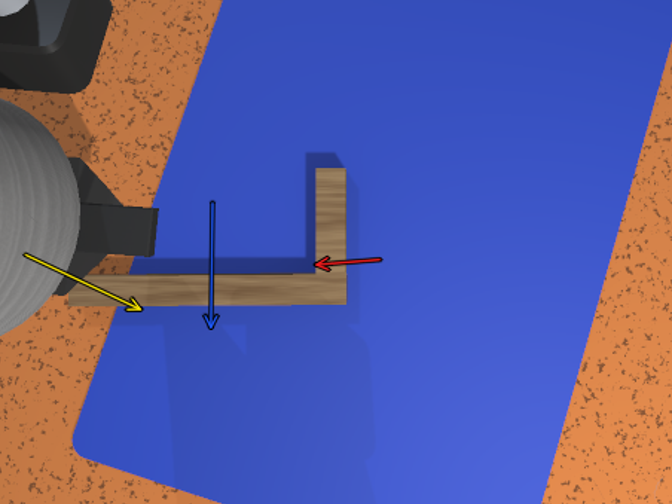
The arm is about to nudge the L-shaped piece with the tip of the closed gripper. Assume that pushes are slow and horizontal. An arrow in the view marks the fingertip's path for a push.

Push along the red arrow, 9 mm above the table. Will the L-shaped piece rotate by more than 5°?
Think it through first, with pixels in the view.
The push goes from [380, 259] to [316, 264].
In the view, it goes mostly left.
The center of mass is at [244, 270].
The push's line passes through the center of mass.
Pushing left, through the center of mass, slides it with almost no turn.
Answer: No.
